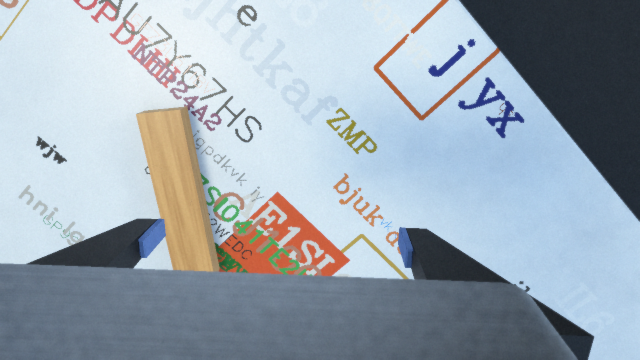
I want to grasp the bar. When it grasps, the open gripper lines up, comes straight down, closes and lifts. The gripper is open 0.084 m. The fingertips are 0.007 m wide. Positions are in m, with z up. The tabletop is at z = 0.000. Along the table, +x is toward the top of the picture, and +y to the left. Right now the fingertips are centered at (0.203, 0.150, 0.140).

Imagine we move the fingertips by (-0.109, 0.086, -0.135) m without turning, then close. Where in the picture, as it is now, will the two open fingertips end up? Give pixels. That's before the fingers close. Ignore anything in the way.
(139, 280) and (249, 285)

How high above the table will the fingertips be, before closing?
0.005 m

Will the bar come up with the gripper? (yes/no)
no

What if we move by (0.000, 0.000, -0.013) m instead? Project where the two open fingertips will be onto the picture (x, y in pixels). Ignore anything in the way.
(178, 212) and (393, 220)

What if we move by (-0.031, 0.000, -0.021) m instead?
(192, 271) and (387, 278)

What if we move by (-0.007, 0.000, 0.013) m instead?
(152, 263) and (402, 273)

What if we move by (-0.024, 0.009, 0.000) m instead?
(150, 283) and (371, 292)

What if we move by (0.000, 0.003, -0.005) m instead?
(163, 221) and (388, 229)

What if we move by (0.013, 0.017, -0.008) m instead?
(124, 185) and (350, 192)

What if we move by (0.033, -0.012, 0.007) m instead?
(182, 141) and (446, 149)
